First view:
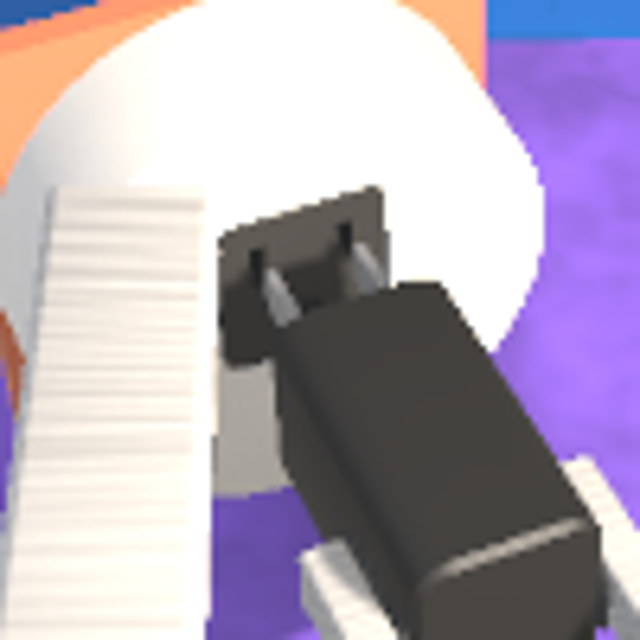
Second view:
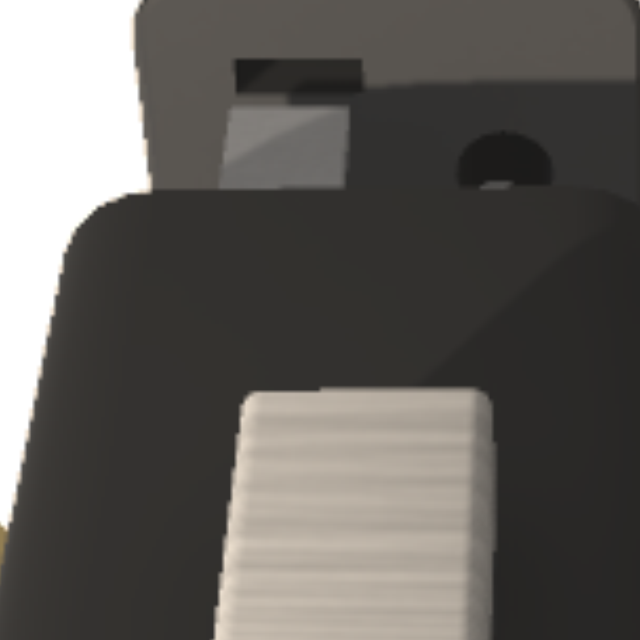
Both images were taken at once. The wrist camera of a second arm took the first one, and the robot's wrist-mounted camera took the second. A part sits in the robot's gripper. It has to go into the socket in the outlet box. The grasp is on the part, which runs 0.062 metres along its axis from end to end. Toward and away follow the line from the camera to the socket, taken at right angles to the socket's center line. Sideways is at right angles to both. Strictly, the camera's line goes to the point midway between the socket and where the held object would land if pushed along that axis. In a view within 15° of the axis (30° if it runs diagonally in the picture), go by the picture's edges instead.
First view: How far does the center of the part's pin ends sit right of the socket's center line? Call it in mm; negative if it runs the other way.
0.1
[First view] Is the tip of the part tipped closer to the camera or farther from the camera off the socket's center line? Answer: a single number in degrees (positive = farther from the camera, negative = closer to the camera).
0
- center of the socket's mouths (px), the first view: [304, 281]
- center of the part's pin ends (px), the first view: [315, 299]
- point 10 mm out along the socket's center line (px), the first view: [331, 328]
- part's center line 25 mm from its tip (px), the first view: [388, 423]
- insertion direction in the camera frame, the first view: [-0.38, -0.70, 0.61]
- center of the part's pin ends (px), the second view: [393, 215]
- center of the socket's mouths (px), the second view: [399, 175]
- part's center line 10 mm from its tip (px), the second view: [384, 321]
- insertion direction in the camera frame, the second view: [-0.01, -0.68, 0.74]
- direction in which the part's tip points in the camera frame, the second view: [-0.01, -0.68, 0.74]
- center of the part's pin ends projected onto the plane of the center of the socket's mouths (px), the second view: [396, 173]
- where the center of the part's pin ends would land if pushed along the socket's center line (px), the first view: [304, 280]
